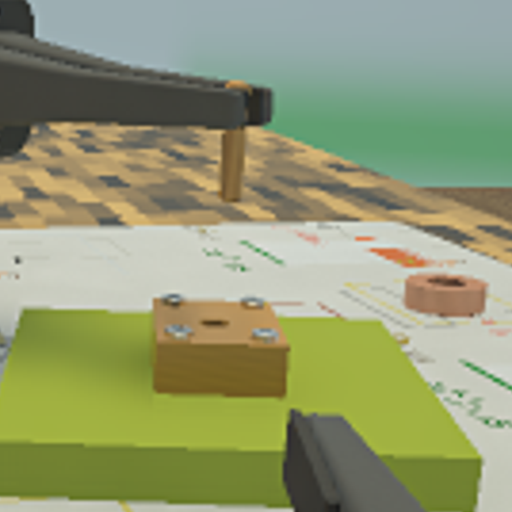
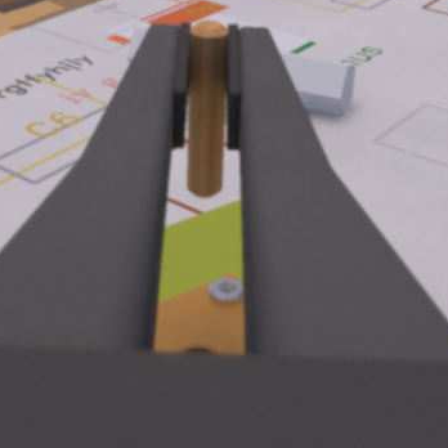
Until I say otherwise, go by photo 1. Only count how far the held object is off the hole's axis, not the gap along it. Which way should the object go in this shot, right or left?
It should go left.
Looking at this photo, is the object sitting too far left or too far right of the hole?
It's sitting too far right.
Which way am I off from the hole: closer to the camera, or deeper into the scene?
Closer to the camera.
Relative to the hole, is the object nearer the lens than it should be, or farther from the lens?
Nearer
